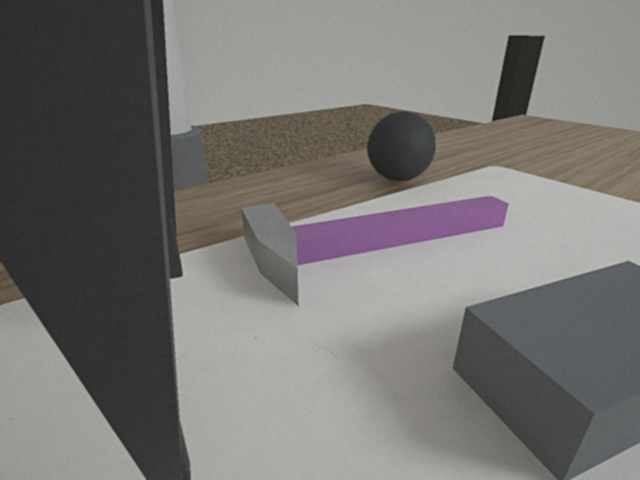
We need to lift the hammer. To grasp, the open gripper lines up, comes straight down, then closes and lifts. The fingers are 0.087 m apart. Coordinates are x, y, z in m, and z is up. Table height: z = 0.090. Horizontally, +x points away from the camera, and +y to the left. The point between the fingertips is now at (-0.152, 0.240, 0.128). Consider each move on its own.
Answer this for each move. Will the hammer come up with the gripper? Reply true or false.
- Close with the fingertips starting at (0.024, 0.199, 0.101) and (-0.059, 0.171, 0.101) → true
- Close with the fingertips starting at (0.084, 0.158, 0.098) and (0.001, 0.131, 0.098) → false
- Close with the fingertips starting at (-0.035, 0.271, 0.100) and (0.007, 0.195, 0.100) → true
